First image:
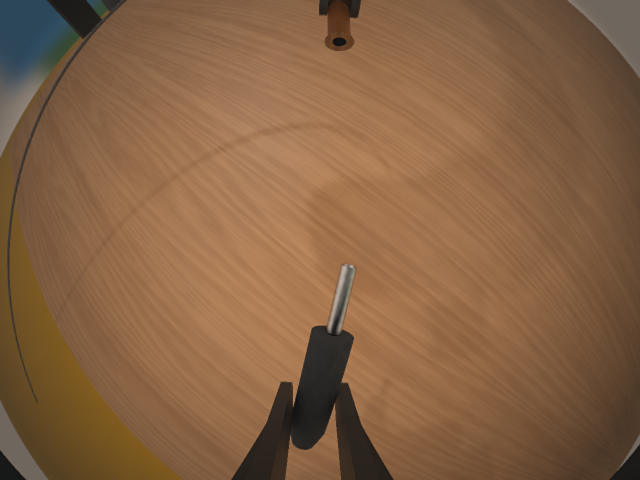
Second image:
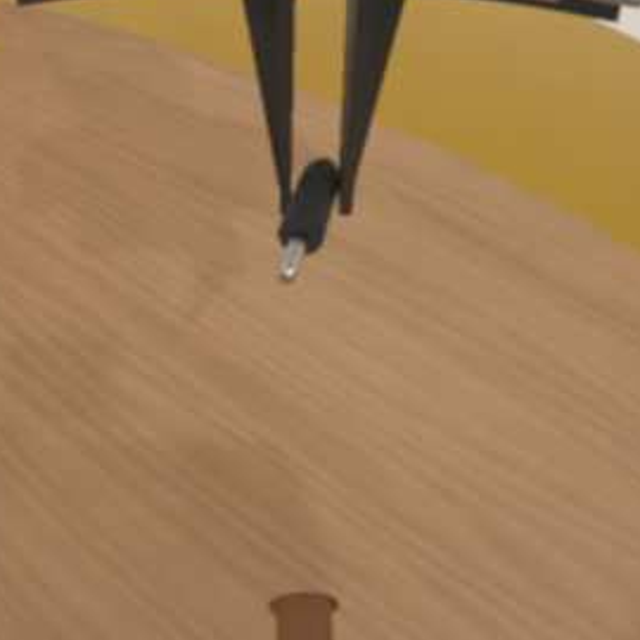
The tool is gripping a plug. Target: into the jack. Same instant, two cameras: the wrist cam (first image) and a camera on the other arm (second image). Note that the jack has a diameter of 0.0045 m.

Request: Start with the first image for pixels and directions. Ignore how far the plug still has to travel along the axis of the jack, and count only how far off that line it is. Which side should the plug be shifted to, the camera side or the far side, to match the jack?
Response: The far side, 4 mm.

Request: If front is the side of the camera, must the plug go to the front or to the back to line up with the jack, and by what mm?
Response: To the back, 4 mm.

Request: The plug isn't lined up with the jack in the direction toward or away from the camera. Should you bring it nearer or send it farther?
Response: Farther

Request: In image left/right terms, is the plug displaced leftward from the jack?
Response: No

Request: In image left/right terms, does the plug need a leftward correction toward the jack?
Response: Yes

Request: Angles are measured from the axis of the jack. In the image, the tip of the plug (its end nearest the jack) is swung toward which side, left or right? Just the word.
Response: right

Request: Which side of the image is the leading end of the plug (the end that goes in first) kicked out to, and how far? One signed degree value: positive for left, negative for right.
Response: -11.2°
